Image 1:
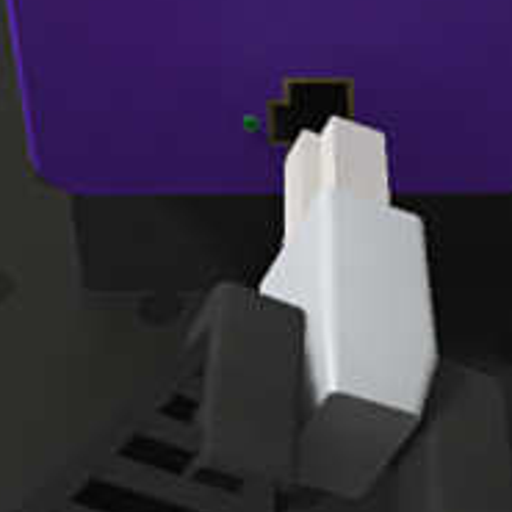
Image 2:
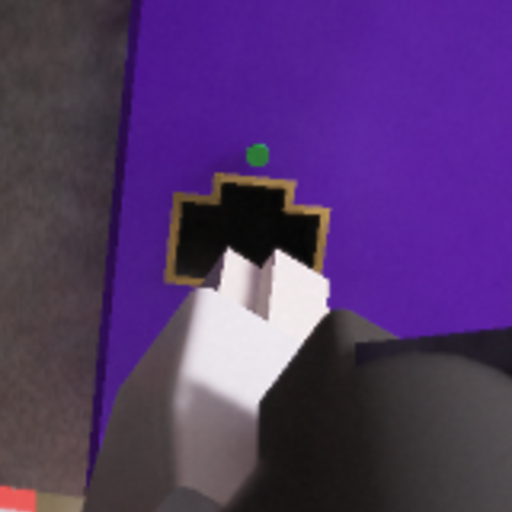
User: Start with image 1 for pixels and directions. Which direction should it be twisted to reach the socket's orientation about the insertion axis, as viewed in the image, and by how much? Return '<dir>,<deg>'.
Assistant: counterclockwise,26.7

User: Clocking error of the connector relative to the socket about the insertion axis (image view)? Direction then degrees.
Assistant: CW 26.7 deg

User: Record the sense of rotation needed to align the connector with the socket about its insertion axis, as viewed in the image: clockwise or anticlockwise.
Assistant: anticlockwise

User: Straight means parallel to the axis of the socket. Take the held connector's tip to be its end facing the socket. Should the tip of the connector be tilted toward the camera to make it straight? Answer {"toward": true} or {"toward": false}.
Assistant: {"toward": false}

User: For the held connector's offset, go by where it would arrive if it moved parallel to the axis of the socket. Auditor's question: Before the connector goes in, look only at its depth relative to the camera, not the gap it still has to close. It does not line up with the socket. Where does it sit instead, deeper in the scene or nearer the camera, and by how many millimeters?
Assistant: Nearer the camera, 1.9 mm

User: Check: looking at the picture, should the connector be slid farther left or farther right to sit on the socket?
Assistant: Farther left

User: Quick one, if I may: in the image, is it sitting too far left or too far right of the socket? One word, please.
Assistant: right

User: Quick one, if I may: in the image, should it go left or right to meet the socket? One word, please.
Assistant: left

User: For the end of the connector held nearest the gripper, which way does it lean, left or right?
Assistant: right

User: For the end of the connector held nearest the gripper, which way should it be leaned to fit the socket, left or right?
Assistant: left

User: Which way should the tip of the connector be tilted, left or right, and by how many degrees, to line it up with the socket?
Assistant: Right, 2.3 degrees
